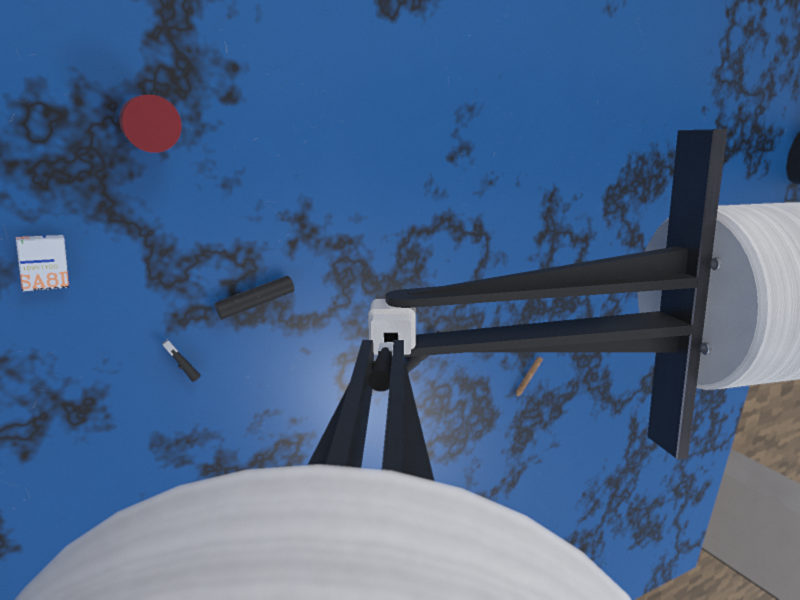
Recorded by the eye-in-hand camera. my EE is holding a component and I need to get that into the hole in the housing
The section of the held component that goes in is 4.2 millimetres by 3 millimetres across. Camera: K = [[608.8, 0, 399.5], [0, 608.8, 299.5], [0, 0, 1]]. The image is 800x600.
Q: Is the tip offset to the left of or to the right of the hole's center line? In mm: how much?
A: left, 1 mm
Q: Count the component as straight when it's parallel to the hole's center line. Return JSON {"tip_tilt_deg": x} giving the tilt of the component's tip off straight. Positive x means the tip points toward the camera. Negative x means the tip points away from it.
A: {"tip_tilt_deg": -2.5}
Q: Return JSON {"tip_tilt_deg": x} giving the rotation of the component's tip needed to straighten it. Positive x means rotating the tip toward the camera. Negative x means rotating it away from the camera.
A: {"tip_tilt_deg": 2.5}
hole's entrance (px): [391, 337]
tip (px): [386, 346]
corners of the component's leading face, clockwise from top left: [379, 342], [392, 341], [393, 350], [380, 351]
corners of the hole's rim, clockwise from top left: [383, 332], [398, 332], [398, 342], [384, 342]
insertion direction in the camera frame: [0.03, -0.26, 0.97]
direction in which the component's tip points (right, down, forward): [0.03, -0.21, 0.98]
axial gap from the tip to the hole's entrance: 9 mm
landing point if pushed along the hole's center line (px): [387, 337]
